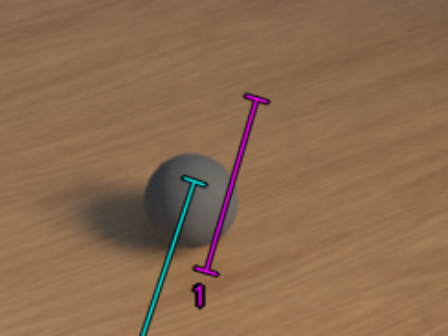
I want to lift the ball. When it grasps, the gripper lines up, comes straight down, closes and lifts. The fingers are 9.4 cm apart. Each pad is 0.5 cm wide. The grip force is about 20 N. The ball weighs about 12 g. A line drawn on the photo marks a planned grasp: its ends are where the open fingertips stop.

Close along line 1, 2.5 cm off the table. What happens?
A finger catches its edge, and pushes it aside.
